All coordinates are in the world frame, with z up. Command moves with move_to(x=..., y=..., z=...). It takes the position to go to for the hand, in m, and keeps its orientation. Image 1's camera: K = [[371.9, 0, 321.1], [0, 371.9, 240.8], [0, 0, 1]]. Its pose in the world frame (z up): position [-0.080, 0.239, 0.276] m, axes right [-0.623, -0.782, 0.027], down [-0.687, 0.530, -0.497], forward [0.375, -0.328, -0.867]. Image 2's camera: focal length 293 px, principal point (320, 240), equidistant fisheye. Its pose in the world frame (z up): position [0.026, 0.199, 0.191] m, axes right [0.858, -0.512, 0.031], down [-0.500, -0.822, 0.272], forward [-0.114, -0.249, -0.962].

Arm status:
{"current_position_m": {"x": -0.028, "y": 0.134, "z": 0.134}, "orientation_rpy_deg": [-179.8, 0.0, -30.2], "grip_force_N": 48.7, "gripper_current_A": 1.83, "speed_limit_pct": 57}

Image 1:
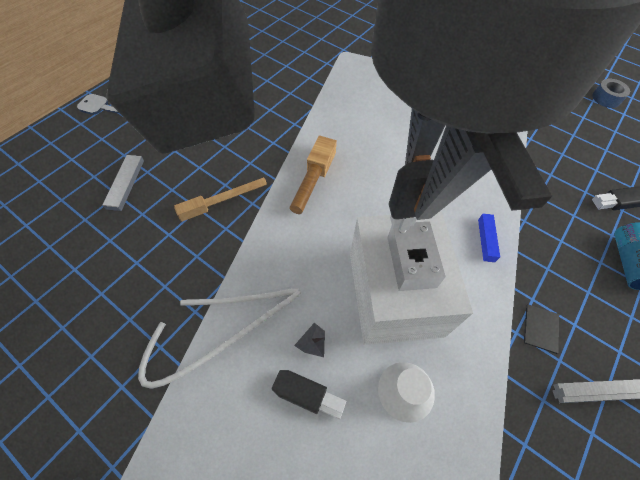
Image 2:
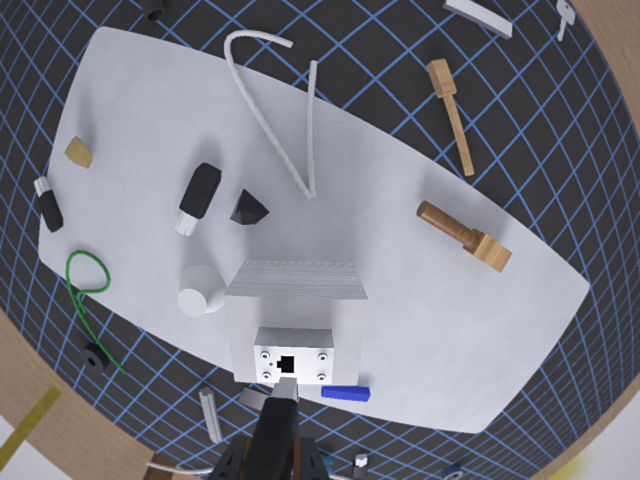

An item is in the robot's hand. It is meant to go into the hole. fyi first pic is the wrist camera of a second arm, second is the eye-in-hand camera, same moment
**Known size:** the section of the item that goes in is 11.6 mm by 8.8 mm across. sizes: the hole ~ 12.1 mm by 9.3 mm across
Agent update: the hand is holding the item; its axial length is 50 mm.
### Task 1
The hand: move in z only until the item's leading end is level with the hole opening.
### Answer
move_to(x=-0.028, y=0.134, z=0.100)
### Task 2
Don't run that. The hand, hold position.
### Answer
move_to(x=-0.028, y=0.134, z=0.134)
